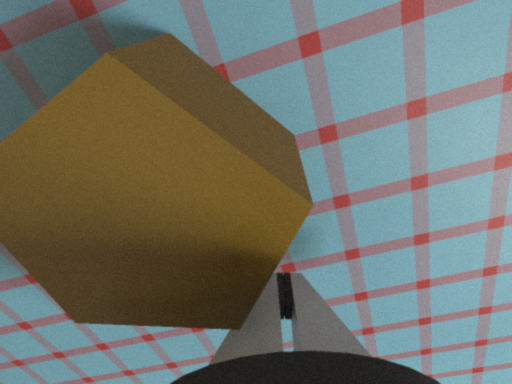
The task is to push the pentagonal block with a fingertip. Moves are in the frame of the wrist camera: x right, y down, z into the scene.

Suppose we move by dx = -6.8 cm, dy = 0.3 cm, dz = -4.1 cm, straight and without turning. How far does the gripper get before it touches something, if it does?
About 1.3 cm
